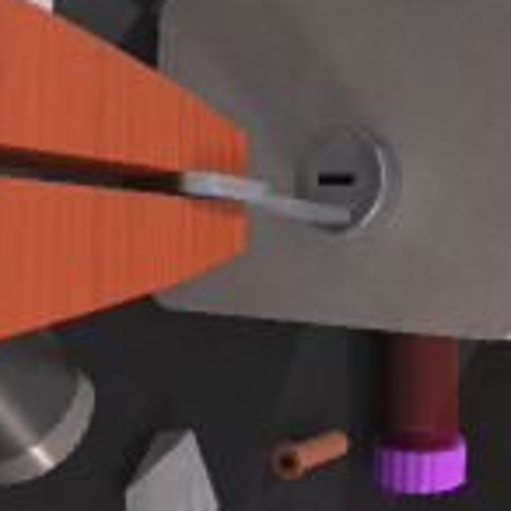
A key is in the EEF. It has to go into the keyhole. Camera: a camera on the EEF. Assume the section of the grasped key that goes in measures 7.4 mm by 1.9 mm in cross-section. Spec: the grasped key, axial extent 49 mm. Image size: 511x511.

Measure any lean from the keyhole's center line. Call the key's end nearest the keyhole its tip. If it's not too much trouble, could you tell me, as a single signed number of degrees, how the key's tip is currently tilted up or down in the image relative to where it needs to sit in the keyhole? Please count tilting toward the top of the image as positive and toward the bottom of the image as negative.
-2°

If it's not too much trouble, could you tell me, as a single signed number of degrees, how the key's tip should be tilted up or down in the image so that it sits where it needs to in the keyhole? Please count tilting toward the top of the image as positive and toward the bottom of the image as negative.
+2°

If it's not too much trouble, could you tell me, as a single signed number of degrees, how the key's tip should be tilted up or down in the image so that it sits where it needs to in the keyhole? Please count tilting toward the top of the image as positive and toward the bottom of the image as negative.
+2°

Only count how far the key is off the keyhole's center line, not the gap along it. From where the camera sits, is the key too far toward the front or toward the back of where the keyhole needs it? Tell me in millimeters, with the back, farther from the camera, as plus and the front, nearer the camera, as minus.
-7.4 mm

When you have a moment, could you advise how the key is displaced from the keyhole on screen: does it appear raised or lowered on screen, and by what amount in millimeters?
Lowered, 6.7 mm

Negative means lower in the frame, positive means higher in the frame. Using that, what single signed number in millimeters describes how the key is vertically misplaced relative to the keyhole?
-6.7 mm
